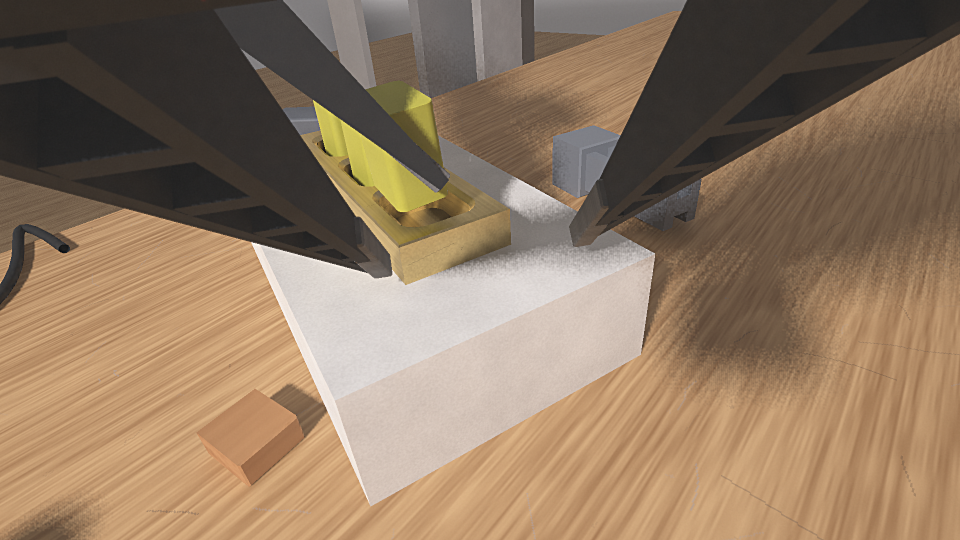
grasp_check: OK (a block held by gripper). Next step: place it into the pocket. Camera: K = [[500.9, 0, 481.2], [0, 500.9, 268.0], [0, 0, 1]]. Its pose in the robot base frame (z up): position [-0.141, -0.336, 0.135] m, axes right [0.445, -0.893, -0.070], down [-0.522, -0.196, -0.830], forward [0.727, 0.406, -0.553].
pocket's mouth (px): (422, 199)
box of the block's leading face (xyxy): [371, 166, 451, 214]
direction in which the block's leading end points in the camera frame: [0.11, 0.77, 0.62]
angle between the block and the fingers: 34°
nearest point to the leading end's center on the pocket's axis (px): (420, 184)
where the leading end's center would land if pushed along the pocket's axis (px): (412, 203)
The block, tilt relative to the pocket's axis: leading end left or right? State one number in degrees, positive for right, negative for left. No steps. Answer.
3
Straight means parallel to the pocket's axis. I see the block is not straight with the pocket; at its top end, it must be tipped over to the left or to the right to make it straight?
It must be tipped to the right.
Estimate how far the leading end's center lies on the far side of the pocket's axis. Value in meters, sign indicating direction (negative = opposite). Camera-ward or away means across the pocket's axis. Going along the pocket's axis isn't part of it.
-0.002
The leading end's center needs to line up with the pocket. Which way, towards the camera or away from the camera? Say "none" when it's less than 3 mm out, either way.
none
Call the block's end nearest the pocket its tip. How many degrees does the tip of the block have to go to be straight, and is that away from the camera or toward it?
5°, toward the camera
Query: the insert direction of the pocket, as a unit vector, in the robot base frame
[0.00, 0.00, -1.00]
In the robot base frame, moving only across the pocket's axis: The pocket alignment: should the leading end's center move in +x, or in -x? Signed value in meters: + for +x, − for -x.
0.004
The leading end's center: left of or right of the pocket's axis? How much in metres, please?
left, 0.004 m
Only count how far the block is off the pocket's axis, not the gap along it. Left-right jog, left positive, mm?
-4 mm
